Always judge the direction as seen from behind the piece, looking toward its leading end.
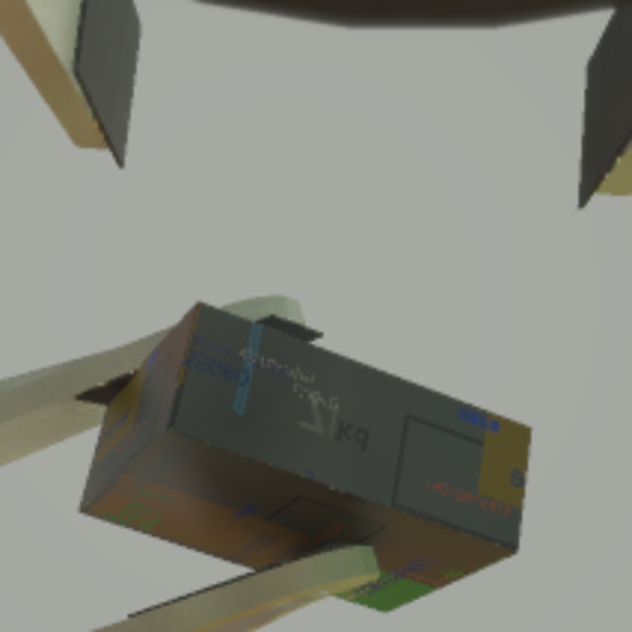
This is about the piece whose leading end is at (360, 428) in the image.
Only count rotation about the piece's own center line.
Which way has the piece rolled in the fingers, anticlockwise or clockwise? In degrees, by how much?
29° anticlockwise
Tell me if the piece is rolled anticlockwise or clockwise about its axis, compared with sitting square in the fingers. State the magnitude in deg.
29° anticlockwise
